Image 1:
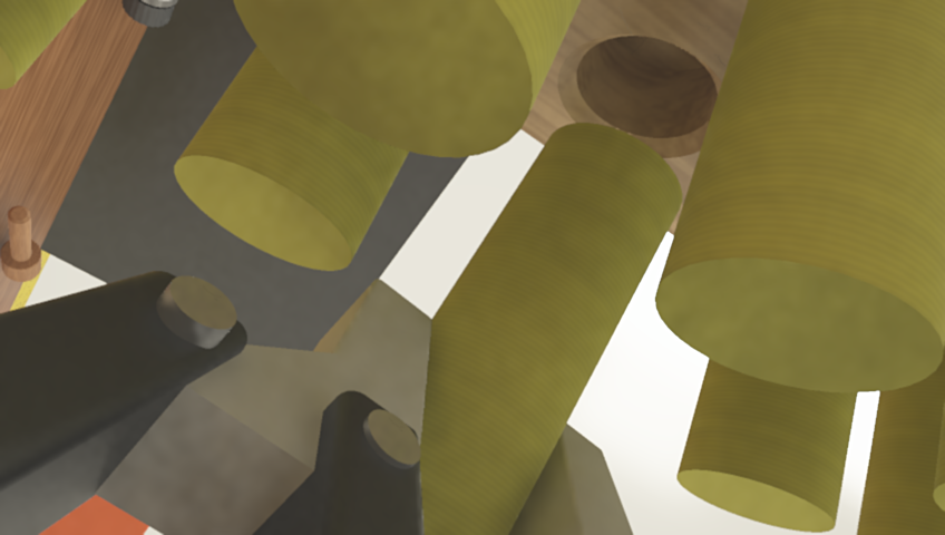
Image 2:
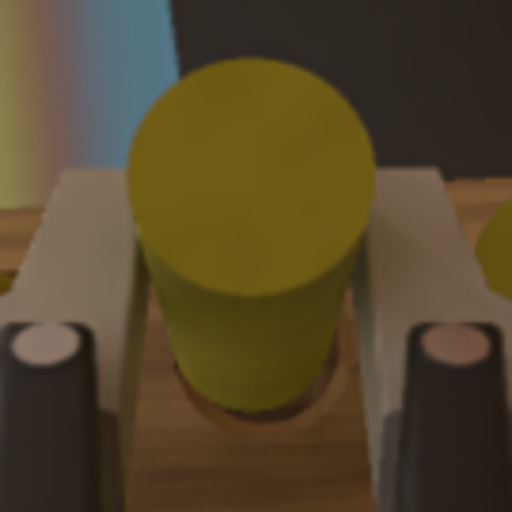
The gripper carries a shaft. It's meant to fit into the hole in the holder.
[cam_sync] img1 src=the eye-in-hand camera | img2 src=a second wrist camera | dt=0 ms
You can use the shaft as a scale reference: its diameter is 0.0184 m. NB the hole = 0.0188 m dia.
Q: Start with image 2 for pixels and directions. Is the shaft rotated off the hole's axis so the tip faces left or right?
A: left

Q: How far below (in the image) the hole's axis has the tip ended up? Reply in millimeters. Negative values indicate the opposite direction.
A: 0

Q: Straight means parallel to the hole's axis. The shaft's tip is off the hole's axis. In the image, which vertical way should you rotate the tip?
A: Up

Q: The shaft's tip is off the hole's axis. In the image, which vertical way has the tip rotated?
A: Down

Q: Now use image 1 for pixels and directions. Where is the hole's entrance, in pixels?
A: [640, 101]

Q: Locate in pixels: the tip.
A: [611, 176]

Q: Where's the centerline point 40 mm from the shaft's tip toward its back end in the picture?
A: [445, 459]

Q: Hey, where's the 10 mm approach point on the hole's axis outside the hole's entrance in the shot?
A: [618, 161]

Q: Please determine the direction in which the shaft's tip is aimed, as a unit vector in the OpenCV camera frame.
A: [0.50, -0.78, 0.37]

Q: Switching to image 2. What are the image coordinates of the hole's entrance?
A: [263, 346]

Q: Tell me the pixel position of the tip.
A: [250, 331]

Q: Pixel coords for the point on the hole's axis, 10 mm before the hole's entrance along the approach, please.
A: [253, 336]

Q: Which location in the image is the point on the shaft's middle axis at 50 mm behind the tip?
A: [250, 197]

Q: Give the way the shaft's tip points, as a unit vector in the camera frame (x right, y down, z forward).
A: [0.00, 0.26, 0.96]

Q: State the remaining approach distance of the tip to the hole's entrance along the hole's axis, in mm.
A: 12 mm

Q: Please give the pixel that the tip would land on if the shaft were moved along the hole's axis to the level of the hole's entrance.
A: [263, 345]

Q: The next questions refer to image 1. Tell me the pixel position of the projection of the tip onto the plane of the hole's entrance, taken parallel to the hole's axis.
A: [639, 102]
